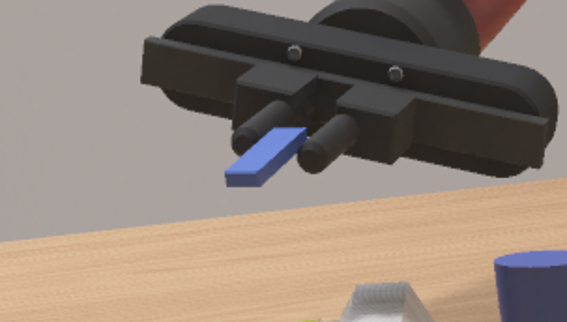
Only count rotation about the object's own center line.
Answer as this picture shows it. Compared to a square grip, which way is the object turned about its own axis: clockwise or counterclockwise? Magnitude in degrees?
13.7° counterclockwise
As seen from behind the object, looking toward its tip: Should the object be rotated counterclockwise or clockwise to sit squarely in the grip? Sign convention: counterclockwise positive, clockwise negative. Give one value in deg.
+13.7
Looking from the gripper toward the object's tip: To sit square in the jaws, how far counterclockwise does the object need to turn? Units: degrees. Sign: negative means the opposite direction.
+13.7
